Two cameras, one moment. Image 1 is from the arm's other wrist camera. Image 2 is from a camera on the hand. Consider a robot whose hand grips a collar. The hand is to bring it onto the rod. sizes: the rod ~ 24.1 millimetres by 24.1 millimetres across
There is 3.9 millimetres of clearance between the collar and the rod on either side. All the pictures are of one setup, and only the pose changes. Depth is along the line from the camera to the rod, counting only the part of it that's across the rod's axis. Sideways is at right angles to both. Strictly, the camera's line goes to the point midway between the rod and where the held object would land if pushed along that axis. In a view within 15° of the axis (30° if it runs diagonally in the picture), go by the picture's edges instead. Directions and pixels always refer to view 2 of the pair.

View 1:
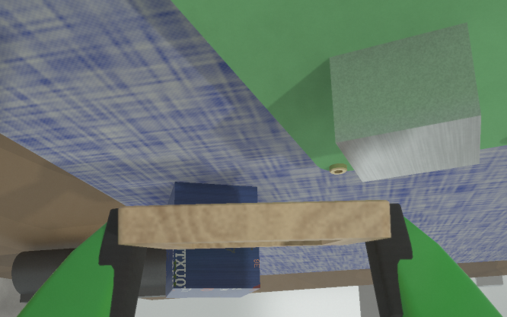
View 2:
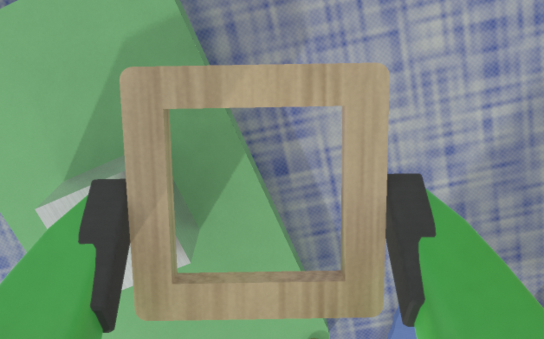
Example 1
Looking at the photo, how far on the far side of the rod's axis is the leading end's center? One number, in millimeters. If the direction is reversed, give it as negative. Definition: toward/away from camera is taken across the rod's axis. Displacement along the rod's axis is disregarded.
-23.3

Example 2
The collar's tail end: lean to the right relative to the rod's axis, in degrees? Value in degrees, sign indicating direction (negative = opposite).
-4

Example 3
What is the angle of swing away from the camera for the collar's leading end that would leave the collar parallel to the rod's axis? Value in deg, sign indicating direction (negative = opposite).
-10

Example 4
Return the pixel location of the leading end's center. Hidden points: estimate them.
(257, 191)

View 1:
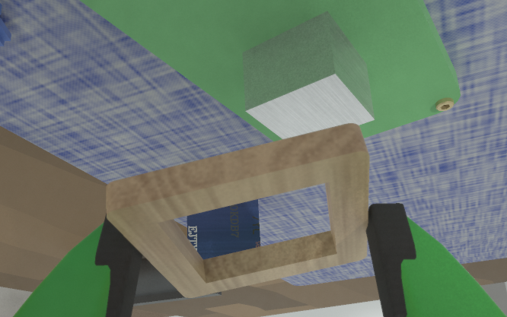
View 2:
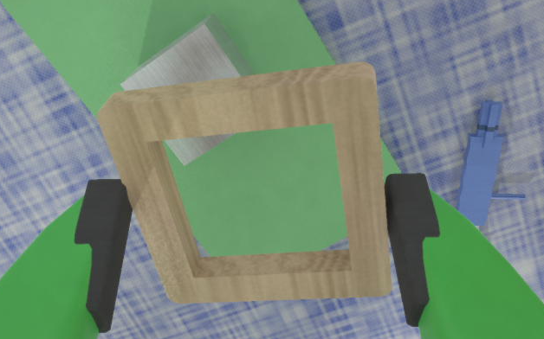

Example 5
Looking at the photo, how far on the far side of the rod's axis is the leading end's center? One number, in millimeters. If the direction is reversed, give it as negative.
+4.3

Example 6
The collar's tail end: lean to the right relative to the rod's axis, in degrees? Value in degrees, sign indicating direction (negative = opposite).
-3

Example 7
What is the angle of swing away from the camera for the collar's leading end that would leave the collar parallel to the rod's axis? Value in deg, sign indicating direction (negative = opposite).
+11

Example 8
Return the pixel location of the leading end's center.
(259, 190)

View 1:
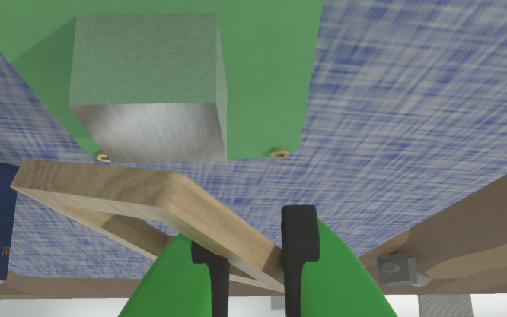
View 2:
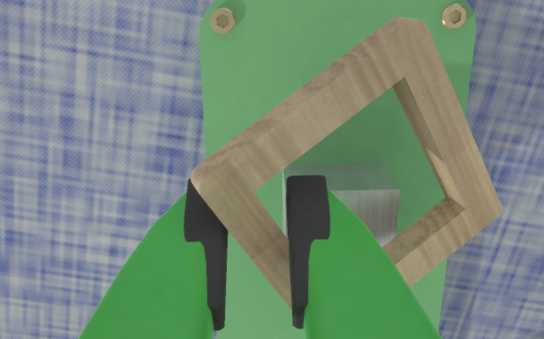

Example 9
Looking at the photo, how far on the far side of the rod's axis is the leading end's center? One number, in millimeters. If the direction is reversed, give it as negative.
-15.6

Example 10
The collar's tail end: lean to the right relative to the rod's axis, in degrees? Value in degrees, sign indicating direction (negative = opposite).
+19

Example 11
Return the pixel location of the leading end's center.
(352, 189)

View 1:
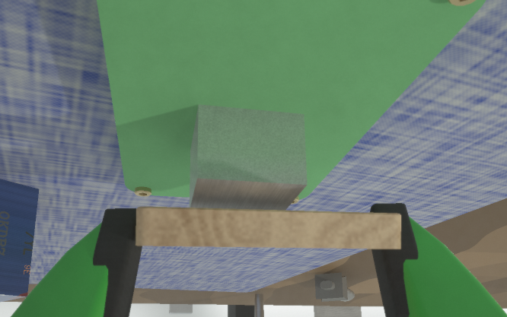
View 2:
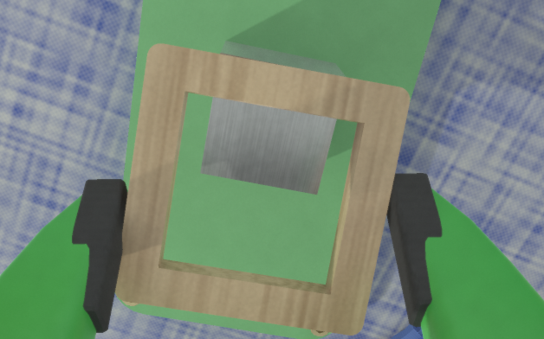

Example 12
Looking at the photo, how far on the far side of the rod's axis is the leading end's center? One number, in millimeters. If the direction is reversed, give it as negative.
+10.4

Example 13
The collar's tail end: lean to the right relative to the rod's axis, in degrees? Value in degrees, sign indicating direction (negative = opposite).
+2

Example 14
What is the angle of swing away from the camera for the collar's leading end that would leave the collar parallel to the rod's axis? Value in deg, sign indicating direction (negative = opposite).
-15

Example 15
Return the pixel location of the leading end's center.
(259, 191)
